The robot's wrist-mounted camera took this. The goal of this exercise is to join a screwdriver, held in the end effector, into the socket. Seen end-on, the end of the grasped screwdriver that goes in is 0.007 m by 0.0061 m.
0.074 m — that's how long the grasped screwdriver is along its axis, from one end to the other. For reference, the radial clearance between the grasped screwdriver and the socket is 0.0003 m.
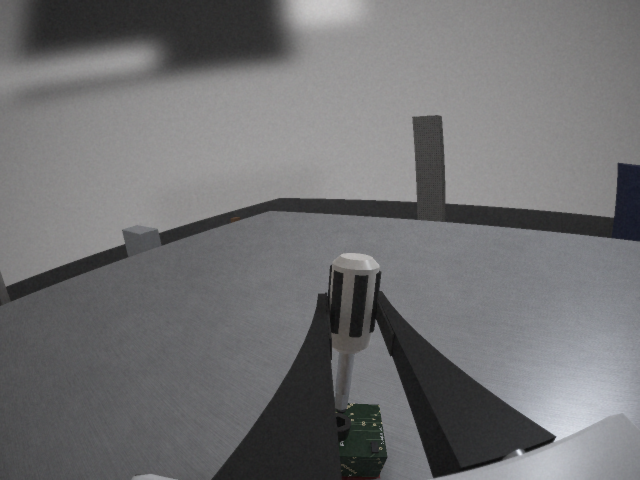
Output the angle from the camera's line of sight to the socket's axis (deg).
41°
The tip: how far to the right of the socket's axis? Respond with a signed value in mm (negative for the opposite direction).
-1
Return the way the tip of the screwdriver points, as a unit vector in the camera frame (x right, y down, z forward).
[-0.06, 0.98, 0.17]
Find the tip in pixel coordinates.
(340, 406)
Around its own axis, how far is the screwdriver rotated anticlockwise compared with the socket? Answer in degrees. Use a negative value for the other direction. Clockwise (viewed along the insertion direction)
3
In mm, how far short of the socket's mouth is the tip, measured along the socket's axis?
10 mm
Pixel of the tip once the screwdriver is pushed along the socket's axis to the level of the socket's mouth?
(337, 419)
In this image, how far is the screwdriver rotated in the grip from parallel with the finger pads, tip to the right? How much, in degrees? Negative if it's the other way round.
-5
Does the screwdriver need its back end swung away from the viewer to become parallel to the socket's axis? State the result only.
No
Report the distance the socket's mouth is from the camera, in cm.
16.5 cm
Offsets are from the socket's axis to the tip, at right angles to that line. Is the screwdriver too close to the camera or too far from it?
Too far
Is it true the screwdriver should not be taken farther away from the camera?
Yes
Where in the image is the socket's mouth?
(338, 421)
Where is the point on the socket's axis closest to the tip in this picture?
(341, 408)
